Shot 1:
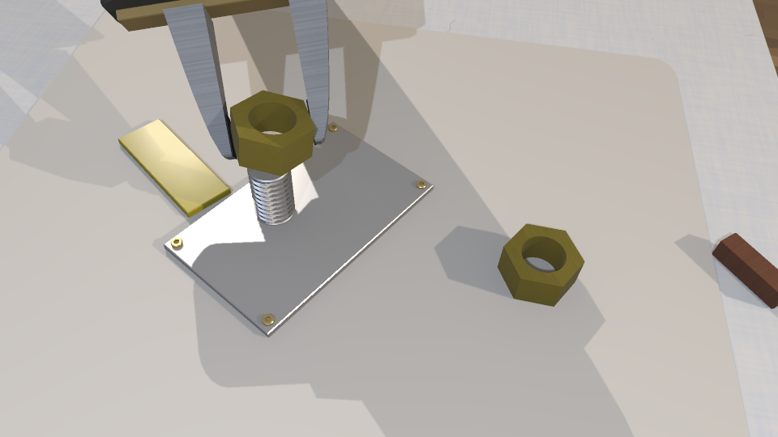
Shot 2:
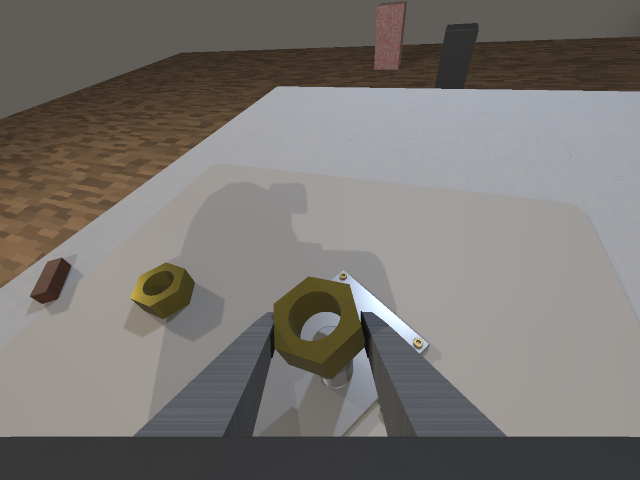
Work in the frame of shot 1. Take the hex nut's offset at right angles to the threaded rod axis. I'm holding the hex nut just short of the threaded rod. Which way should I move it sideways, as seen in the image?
Left.

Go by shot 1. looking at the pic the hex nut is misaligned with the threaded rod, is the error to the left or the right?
to the right

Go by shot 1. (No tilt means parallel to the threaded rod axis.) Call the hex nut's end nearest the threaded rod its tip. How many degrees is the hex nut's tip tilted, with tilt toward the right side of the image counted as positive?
-7.4°

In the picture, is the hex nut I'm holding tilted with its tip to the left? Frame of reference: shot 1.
Yes

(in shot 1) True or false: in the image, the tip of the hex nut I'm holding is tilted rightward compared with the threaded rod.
False
